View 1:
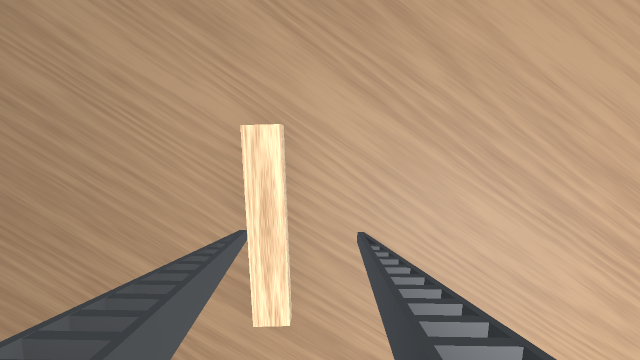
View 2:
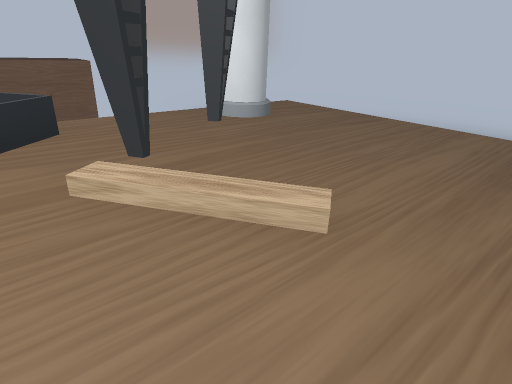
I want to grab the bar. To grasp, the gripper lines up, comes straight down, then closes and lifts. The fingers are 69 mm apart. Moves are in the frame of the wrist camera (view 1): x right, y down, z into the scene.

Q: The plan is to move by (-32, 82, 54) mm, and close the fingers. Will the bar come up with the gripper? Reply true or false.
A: true

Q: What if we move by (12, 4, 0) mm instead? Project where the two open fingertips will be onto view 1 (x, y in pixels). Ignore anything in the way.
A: (265, 241) and (376, 243)

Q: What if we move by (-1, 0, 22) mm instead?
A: (253, 229) and (351, 230)
